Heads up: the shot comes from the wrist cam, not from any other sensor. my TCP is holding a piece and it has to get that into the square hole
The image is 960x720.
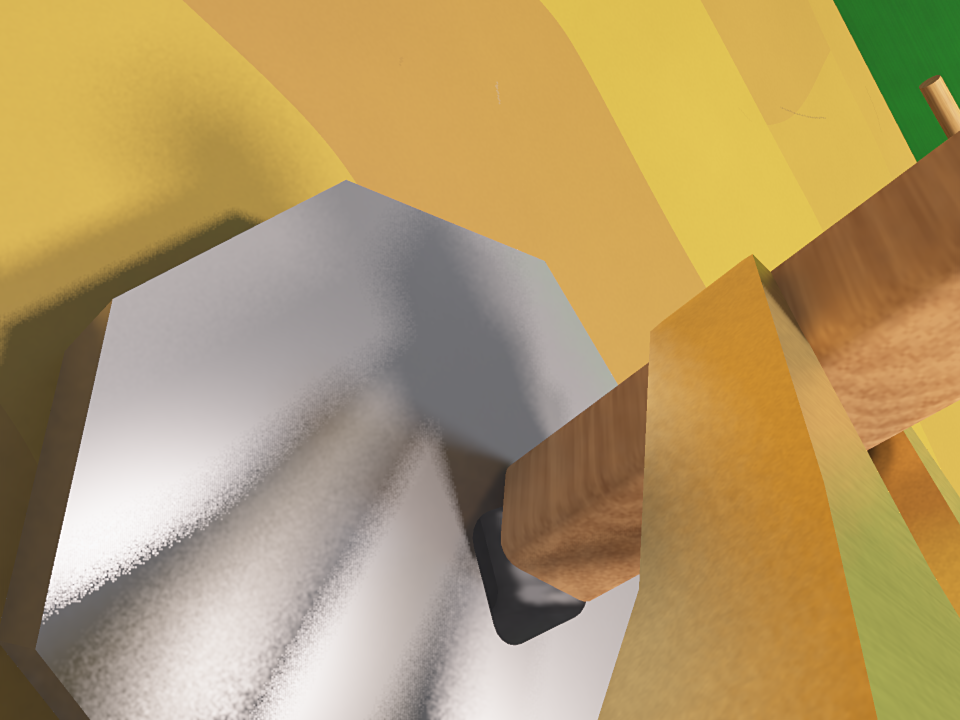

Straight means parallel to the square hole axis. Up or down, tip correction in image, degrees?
Up 21°
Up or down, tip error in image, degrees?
Down 21°
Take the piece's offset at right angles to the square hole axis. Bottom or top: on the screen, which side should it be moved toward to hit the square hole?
bottom
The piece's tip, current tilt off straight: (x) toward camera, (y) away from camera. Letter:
x
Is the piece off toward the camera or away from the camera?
away from the camera
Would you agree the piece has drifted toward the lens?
No
